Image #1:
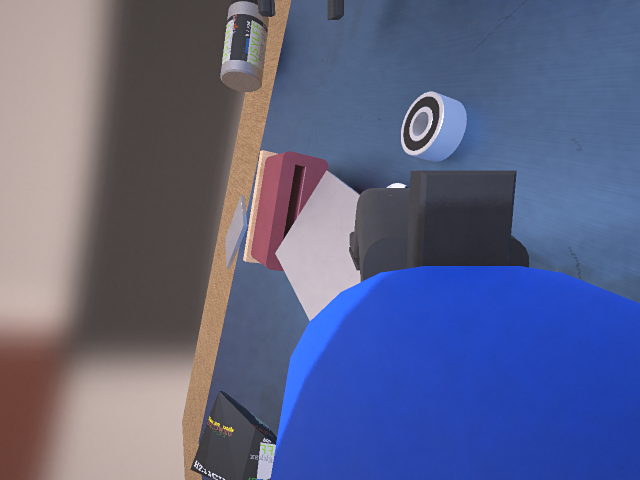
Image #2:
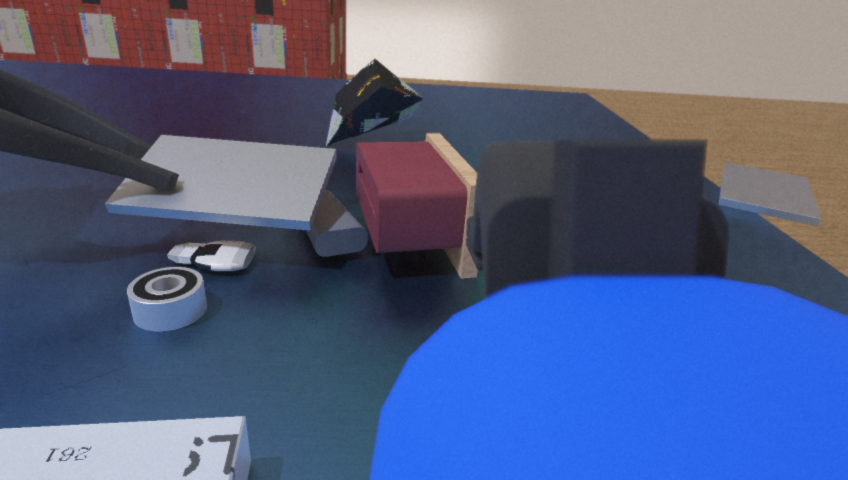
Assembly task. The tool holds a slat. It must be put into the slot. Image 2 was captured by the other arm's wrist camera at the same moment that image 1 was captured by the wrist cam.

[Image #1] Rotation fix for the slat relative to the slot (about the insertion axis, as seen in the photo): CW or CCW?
CCW

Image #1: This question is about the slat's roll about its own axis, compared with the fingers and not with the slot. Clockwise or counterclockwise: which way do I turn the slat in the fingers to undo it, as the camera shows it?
counterclockwise

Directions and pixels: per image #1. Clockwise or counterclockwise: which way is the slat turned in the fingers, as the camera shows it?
clockwise

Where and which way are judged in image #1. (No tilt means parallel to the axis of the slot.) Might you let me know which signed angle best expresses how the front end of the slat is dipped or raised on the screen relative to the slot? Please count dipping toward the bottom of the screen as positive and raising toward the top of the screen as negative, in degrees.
-18°
